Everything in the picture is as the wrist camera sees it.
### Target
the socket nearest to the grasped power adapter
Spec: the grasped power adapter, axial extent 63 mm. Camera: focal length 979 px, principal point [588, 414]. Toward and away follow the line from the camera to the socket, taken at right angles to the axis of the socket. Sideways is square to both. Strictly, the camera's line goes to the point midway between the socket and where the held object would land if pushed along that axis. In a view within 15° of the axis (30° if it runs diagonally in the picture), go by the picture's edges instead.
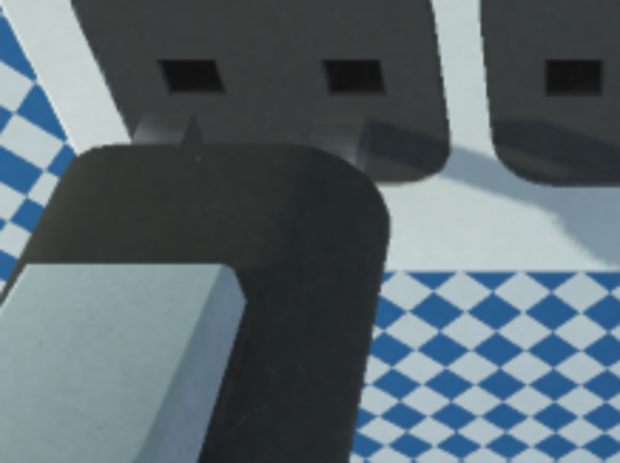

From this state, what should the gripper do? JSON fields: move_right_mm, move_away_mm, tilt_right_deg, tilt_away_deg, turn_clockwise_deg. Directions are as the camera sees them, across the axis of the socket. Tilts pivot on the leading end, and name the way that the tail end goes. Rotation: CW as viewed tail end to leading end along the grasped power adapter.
{"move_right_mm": -0.2, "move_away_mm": 0.1, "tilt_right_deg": 0, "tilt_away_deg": 0, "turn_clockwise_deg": 0}
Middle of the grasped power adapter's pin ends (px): [260, 123]
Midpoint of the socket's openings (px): [273, 78]
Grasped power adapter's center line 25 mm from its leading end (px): [215, 256]
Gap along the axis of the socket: 9.9 mm
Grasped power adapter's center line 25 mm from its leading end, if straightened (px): [215, 256]
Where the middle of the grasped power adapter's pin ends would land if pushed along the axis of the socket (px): [275, 78]
